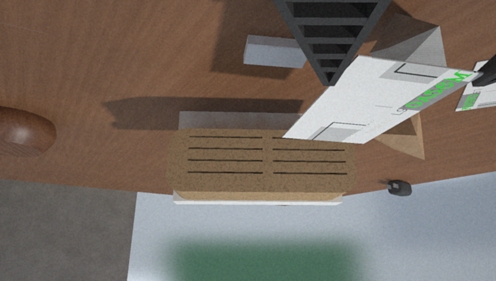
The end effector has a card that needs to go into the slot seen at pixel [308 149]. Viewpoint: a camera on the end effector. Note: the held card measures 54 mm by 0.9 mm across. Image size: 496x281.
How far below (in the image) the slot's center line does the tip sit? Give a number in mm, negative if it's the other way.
7
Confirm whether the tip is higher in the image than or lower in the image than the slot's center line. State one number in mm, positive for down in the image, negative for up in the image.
7
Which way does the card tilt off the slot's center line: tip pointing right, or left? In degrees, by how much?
left, 9.8 degrees
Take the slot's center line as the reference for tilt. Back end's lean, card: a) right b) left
a
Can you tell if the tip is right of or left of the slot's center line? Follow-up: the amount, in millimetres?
left, 1 mm
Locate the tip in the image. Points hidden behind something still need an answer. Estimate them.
[323, 140]
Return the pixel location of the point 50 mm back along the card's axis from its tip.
[369, 105]
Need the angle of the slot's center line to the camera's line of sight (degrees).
21.6 degrees
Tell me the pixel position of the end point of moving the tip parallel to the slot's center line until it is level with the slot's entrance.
[308, 158]
